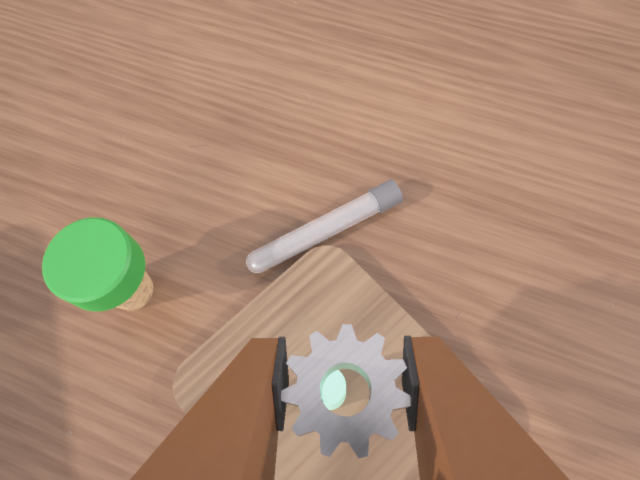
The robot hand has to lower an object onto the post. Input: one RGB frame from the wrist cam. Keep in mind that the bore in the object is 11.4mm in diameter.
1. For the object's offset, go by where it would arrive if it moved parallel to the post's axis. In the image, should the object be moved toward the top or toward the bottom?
Top

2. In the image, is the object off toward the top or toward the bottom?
Bottom
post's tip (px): (326, 385)
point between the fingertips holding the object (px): (344, 358)
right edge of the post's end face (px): (345, 385)
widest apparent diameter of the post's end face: 40 px
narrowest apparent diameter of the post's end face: 38 px
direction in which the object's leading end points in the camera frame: [0.05, 0.36, 0.93]

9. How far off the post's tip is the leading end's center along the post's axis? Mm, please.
Unclear from nearly end-on: probably 14 to 30 mm. A look from the side would settle it.
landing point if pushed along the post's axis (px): (345, 399)
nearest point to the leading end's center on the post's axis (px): (323, 377)
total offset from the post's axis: 6.5 mm
